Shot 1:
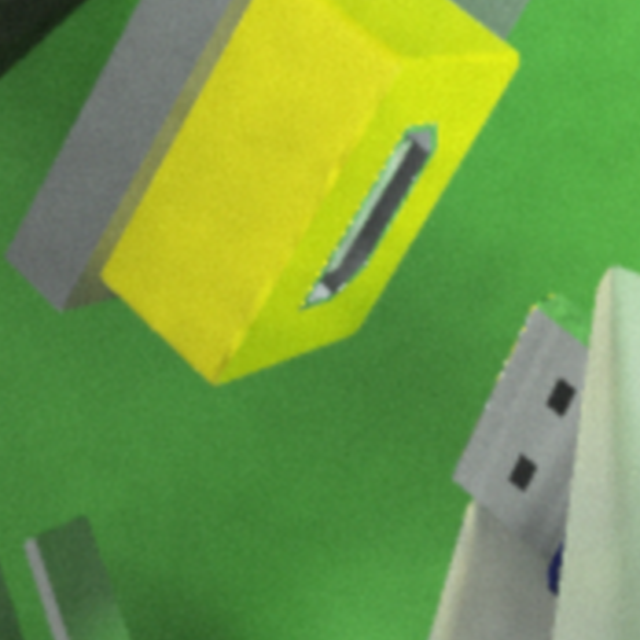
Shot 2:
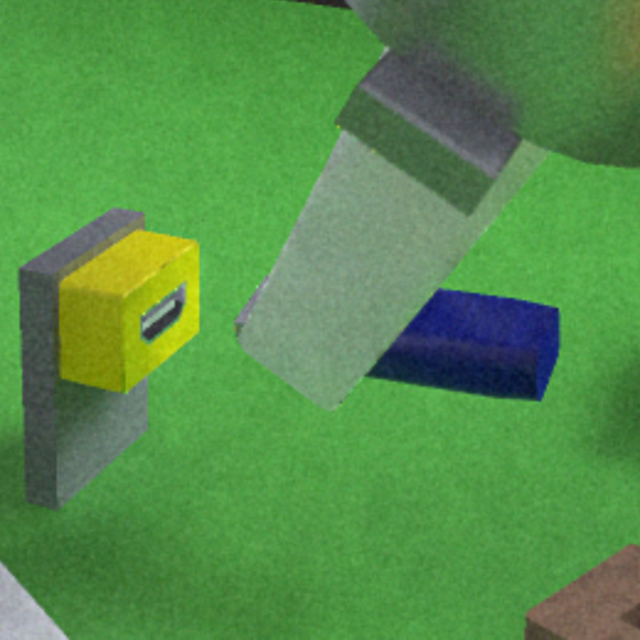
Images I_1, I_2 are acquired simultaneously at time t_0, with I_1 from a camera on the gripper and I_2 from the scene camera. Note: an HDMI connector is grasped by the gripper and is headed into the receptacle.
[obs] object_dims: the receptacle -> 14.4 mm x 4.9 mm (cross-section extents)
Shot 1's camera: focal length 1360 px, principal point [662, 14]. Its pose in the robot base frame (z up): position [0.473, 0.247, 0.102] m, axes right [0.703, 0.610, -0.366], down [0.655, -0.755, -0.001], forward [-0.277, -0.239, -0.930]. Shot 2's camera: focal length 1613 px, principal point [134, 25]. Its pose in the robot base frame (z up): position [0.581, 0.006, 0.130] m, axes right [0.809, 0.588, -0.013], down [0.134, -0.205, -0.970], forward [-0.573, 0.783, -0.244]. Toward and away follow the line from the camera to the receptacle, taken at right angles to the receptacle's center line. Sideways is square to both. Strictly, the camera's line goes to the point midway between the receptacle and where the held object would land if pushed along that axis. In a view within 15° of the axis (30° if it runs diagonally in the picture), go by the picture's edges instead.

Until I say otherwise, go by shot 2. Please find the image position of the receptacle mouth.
[163, 315]
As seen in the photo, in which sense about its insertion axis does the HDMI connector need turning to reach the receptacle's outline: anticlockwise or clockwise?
clockwise
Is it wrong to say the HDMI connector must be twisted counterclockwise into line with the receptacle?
Yes
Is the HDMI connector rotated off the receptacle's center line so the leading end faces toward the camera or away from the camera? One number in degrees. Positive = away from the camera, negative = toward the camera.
-2
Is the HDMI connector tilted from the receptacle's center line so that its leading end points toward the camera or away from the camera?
toward
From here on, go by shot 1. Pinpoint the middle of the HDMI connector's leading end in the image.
[510, 379]
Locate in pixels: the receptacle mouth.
[376, 214]
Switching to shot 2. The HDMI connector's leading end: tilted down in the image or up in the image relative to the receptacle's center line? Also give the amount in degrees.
3° down
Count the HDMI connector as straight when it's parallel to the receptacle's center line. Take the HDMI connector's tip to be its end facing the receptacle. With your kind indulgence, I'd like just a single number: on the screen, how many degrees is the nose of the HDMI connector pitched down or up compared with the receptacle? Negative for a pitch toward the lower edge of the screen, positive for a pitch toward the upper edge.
-3°
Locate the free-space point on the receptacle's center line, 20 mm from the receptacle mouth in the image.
[277, 340]
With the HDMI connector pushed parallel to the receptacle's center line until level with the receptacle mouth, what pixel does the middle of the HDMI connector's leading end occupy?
[161, 291]
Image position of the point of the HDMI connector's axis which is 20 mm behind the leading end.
[374, 328]
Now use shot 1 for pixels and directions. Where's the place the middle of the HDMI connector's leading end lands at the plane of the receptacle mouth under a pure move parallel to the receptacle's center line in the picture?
[336, 228]
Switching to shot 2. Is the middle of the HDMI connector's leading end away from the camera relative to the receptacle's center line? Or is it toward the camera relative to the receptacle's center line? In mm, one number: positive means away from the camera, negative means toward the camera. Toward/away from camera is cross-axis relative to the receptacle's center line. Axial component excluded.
-2
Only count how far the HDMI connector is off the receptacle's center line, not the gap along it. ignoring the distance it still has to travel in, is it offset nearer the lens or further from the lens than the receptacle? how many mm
nearer the lens, 2 mm
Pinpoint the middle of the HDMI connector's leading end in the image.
[250, 309]
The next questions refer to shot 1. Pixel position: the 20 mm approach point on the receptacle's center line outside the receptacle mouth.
[594, 399]
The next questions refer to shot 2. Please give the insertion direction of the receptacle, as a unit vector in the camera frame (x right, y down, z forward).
[-0.87, -0.11, 0.47]
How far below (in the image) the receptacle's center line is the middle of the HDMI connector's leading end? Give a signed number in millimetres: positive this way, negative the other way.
-4
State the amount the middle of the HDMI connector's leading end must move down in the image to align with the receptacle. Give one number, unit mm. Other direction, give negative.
4
